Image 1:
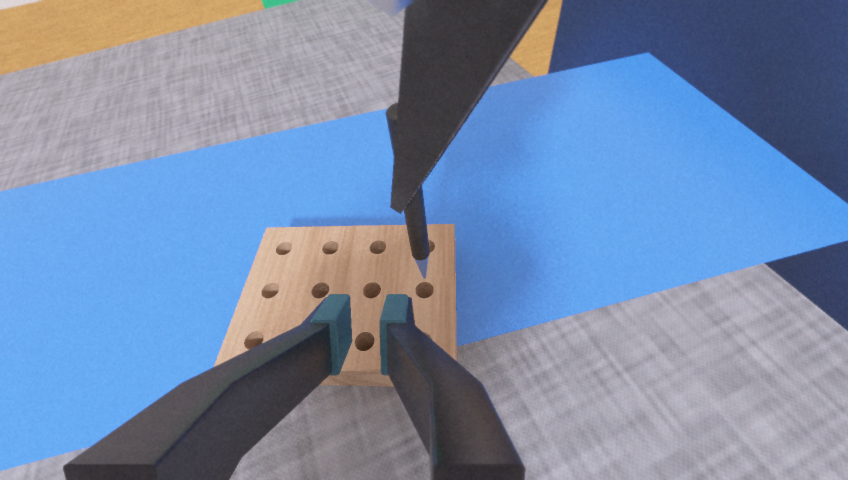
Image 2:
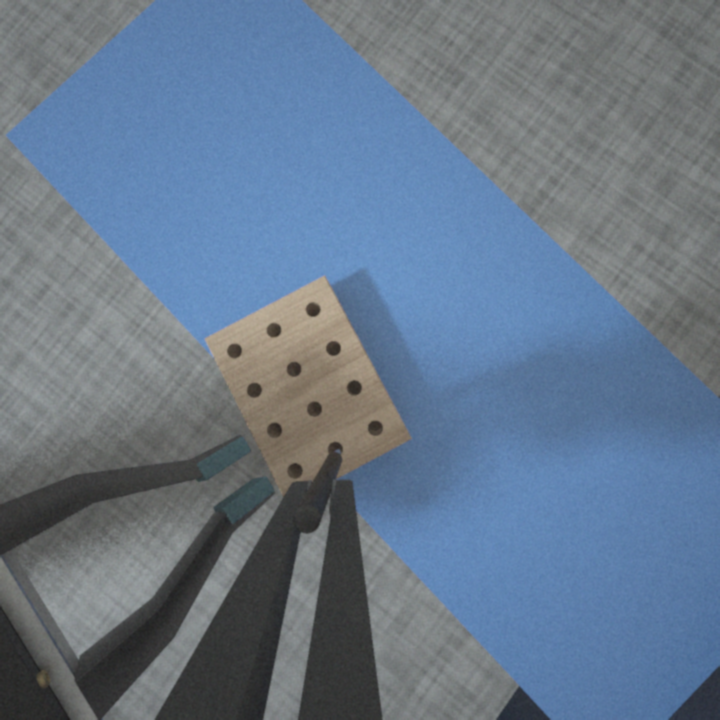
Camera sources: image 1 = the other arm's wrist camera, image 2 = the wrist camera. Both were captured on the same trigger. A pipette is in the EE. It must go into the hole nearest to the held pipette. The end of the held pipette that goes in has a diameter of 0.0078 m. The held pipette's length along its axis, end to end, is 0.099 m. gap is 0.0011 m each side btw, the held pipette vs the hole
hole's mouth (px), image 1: (424, 290)
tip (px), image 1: (424, 277)
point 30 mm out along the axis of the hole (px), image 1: (419, 258)
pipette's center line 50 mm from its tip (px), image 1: (415, 215)
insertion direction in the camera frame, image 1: [0.08, 0.59, 0.80]
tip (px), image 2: (338, 450)
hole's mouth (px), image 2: (335, 449)
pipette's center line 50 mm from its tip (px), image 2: (327, 474)
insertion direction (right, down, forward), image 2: [0.02, 0.06, 1.00]
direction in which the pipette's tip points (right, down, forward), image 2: [0.02, 0.06, 1.00]
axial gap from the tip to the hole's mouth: 8.0 mm
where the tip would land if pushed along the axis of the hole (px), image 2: (339, 447)
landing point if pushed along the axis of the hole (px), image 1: (425, 285)
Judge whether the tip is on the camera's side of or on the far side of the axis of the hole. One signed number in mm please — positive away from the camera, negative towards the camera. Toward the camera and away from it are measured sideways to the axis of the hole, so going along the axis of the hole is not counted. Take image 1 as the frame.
2.9
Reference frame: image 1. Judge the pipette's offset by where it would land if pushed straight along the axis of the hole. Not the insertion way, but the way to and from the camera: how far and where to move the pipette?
2.9 mm closer to the camera
